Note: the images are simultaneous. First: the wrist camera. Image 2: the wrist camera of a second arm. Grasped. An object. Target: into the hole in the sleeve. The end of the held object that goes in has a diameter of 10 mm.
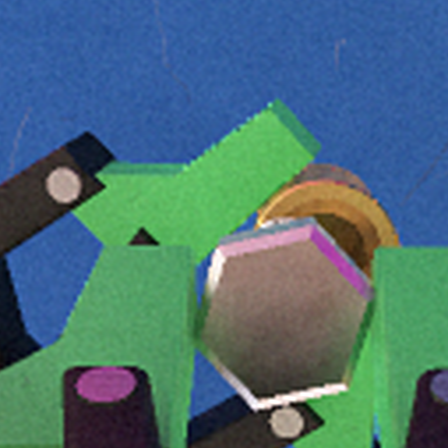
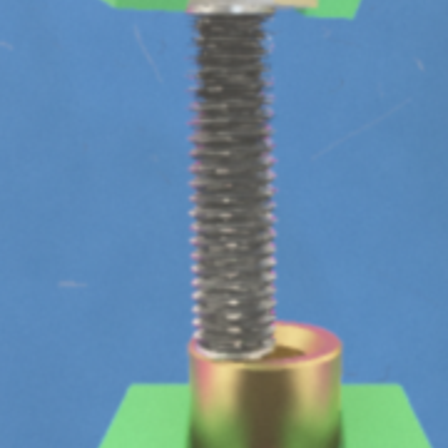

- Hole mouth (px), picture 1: (325, 256)
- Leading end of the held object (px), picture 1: (284, 255)
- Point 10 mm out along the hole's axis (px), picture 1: (327, 267)
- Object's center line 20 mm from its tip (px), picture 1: (284, 278)
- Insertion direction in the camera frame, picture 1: [0.02, -0.20, 0.98]
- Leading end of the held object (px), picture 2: (235, 348)
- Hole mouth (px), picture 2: (265, 341)
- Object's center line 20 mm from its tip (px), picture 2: (232, 176)
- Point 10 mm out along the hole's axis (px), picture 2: (265, 260)
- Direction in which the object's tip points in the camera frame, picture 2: [0.00, 0.92, 0.40]
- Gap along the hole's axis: 0.0 cm
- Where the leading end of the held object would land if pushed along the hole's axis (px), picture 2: (235, 350)
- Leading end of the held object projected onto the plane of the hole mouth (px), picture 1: (284, 254)
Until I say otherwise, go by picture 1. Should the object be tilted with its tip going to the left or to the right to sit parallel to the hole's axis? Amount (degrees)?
0°
